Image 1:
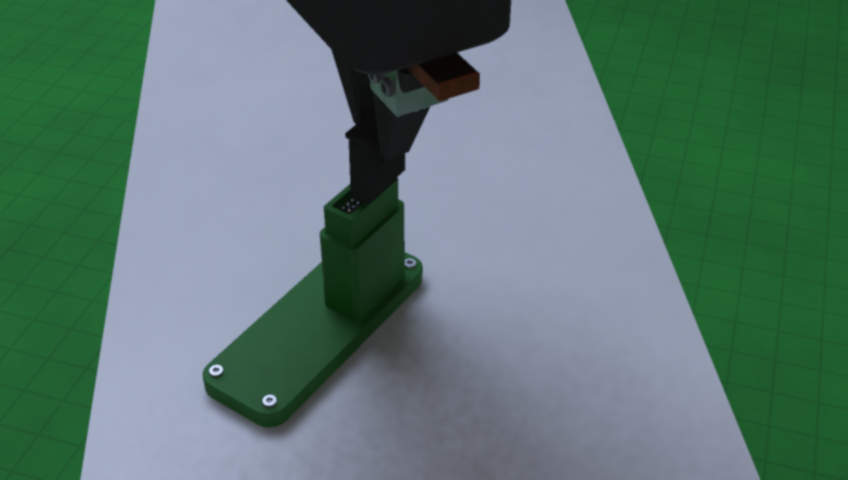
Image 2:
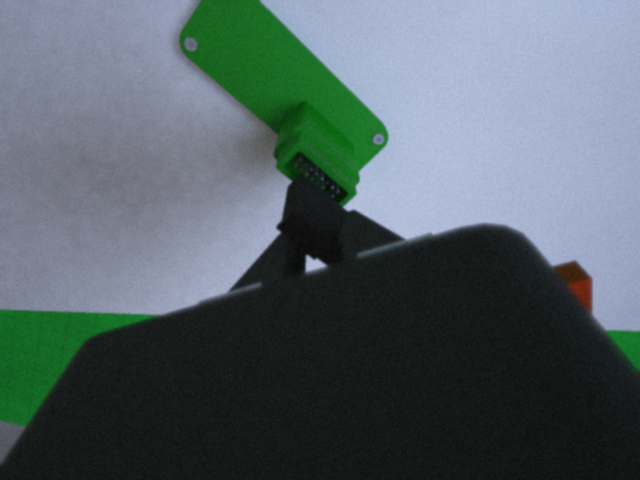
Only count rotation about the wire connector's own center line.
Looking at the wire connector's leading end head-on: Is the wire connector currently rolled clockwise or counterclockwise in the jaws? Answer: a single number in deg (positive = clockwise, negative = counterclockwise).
+27

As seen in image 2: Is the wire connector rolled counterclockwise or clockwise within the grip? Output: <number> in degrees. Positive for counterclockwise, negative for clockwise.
+27

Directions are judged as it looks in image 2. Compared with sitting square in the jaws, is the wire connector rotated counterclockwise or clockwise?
Counterclockwise

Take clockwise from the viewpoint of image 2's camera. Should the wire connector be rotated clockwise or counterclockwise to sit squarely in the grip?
Clockwise
